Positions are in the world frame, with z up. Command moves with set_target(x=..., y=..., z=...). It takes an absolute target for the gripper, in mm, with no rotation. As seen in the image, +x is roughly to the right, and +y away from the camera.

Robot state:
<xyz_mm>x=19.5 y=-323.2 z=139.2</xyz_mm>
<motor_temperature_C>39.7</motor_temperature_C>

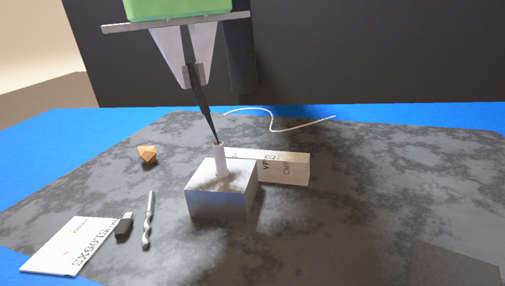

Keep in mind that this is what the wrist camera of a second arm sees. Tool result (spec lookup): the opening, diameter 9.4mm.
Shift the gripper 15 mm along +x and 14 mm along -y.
set_target(x=34.5, y=-337.2, z=139.2)
